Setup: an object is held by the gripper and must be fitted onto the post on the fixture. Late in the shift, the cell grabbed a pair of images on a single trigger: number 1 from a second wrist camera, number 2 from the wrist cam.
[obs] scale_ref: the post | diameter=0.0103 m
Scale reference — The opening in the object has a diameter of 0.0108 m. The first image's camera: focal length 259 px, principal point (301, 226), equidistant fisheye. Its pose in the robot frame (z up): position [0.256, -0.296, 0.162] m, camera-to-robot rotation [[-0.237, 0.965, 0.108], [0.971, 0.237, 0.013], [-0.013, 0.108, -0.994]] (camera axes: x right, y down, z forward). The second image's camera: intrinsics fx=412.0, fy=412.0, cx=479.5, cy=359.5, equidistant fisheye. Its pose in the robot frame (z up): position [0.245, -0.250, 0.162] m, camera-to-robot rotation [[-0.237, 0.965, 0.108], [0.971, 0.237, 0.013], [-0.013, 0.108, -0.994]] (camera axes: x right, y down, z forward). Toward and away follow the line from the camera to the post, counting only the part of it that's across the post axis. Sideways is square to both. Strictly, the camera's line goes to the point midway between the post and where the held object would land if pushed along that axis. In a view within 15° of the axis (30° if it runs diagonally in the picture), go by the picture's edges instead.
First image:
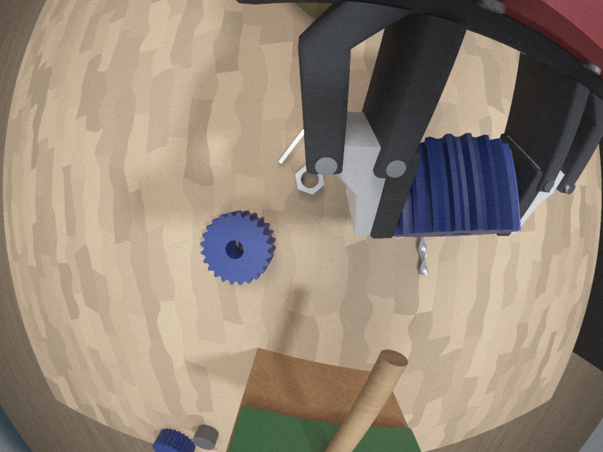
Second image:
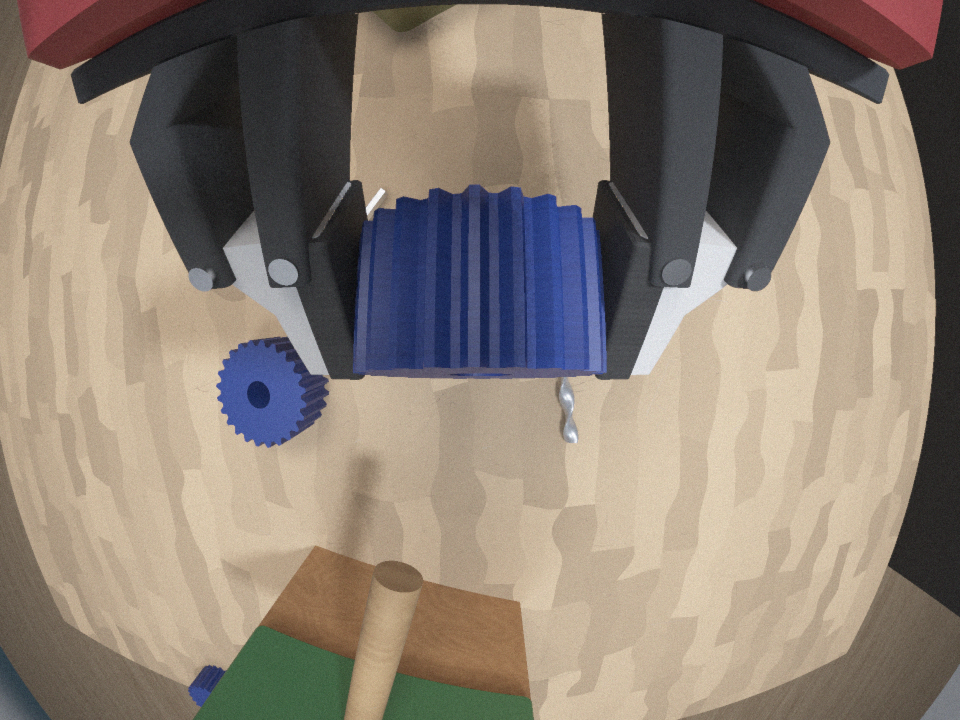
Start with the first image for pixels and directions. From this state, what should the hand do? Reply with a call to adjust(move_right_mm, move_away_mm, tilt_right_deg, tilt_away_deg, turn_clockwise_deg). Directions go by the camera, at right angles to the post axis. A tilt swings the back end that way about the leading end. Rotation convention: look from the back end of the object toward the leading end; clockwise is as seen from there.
adjust(-3.6, -2.5, 19, -1, 0)

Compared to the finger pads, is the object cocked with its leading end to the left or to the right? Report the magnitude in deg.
0°
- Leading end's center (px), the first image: (455, 234)
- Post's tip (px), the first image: (394, 357)
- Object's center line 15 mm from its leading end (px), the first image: (452, 186)
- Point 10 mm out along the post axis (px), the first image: (406, 332)
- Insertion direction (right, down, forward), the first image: [-0.27, 0.96, 0.11]
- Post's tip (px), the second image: (398, 576)
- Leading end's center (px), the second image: (479, 374)
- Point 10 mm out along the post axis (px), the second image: (408, 537)
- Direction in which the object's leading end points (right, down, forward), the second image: [0.00, 1.00, -0.08]
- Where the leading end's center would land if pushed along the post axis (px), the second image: (419, 581)
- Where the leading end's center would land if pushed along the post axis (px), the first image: (405, 358)

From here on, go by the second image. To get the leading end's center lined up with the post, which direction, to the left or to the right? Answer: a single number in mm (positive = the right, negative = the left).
-4.4
